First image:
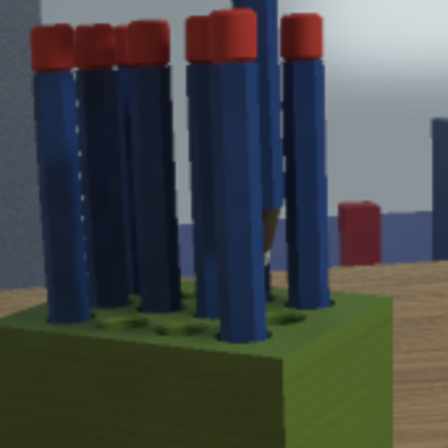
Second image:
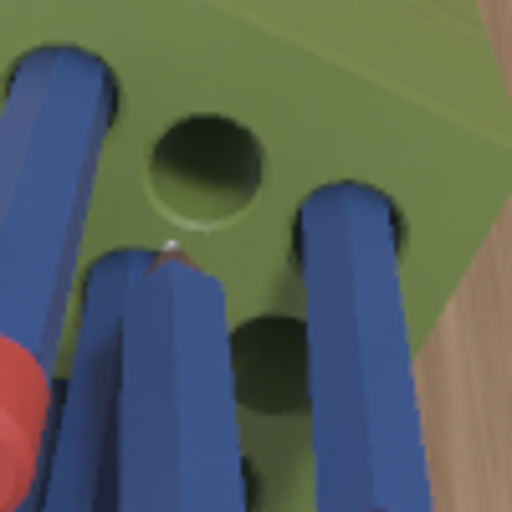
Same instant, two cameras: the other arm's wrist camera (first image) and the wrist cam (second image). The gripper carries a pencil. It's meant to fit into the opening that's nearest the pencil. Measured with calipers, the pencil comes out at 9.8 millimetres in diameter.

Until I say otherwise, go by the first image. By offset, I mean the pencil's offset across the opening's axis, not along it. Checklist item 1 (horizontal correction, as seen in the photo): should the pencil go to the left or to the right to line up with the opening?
Right
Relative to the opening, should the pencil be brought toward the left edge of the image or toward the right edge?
It should be brought toward the right edge.
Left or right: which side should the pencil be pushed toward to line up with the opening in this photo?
right
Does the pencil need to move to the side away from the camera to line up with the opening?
No
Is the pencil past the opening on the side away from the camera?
Yes
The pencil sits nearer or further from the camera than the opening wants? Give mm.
Further, 2.8 mm.
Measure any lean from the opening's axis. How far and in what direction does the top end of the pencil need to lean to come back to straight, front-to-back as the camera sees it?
4° away from the camera
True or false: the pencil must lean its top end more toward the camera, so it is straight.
False
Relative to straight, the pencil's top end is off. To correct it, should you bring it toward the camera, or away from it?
away
